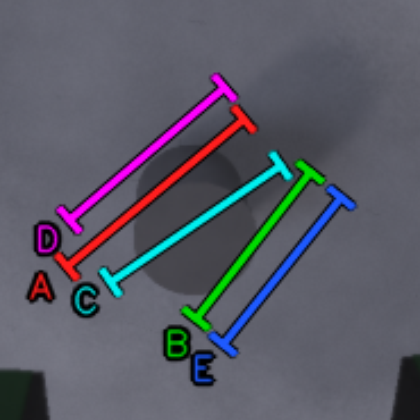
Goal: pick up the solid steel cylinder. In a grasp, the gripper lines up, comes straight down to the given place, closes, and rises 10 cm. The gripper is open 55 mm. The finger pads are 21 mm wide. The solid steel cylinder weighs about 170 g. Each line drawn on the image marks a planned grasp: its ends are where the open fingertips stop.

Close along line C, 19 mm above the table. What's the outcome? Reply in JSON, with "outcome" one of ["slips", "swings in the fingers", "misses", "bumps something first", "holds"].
{"outcome": "holds"}
